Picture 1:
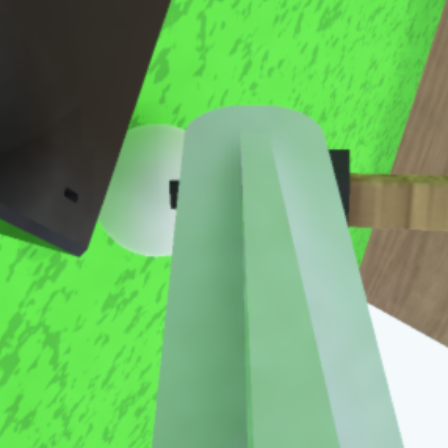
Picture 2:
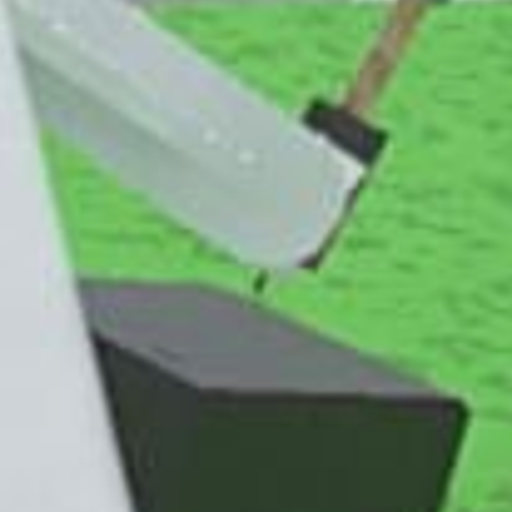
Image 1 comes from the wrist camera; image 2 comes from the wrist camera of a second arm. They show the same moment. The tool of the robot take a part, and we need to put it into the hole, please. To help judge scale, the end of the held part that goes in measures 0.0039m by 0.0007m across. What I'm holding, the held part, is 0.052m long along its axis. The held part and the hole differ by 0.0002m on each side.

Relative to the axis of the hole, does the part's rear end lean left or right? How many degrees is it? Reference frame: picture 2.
right, 12 degrees
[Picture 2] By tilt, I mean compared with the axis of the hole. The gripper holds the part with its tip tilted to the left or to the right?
The tip is tilted to the left.
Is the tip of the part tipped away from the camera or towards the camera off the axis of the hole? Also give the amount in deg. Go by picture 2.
towards, 8 degrees
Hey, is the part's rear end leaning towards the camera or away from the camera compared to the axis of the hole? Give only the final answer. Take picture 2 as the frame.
away
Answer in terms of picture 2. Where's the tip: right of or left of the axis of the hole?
right
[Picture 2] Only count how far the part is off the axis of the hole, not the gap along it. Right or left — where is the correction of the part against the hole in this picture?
Left
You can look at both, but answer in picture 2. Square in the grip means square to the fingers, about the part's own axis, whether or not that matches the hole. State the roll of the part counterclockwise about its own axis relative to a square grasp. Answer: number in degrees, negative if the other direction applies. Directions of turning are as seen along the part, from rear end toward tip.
-3
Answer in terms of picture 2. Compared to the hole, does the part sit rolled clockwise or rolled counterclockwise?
clockwise
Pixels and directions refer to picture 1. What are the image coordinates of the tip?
(170, 194)
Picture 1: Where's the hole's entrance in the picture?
(71, 195)
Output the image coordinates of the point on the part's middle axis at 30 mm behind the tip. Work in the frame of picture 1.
(425, 202)
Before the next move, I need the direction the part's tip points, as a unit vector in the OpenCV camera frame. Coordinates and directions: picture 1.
[-0.99, -0.03, 0.15]
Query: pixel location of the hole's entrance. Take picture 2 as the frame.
(168, 355)
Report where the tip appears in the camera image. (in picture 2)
(256, 290)
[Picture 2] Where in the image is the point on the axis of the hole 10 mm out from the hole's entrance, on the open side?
(193, 267)
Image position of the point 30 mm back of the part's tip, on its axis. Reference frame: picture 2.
(391, 41)
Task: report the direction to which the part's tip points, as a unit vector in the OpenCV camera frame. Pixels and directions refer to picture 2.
[-0.45, 0.89, 0.09]
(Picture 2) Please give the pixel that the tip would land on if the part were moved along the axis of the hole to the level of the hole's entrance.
(231, 375)
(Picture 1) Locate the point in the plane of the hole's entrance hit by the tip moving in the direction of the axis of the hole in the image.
(98, 175)
